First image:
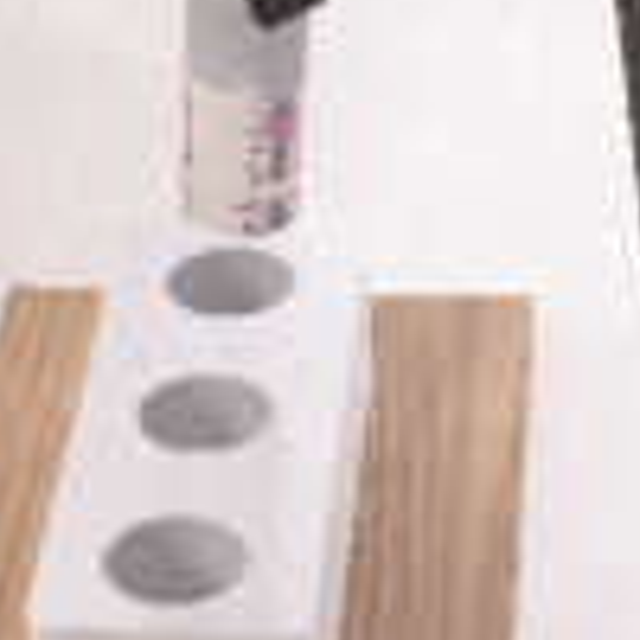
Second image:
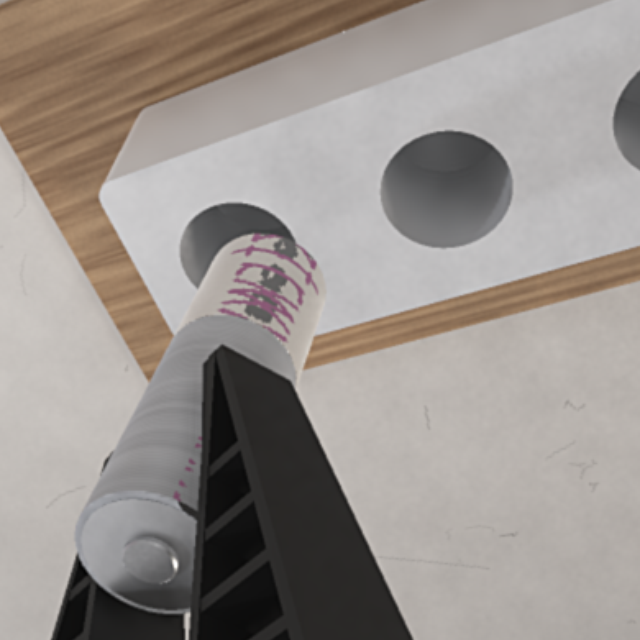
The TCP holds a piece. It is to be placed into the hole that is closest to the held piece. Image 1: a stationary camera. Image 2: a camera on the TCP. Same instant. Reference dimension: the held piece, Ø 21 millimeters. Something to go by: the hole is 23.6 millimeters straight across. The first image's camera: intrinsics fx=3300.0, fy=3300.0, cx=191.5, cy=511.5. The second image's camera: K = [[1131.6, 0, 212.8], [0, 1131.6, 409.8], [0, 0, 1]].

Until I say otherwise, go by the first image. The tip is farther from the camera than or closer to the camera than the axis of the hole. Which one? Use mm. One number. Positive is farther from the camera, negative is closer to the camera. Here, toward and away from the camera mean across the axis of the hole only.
-11.0

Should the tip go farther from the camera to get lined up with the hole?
Yes

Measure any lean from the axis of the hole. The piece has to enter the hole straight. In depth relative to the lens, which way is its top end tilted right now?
Away from the lens

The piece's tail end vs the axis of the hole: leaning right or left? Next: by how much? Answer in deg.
4.7° right

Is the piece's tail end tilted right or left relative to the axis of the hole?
Right
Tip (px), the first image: [238, 209]
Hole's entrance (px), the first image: [230, 281]
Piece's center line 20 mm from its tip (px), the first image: [243, 106]
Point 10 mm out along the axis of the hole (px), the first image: [228, 234]
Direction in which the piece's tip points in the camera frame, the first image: [-0.03, 0.83, 0.55]
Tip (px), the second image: [267, 286]
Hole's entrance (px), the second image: [238, 256]
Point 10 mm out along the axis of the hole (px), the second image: [231, 284]
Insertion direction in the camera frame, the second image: [0.16, -0.62, 0.77]
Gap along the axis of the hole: 21.6 mm
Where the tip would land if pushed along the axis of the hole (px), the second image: [281, 225]
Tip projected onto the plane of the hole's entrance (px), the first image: [244, 314]

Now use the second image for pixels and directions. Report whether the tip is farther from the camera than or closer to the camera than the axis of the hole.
Closer

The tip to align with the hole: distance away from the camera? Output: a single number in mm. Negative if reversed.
9.1
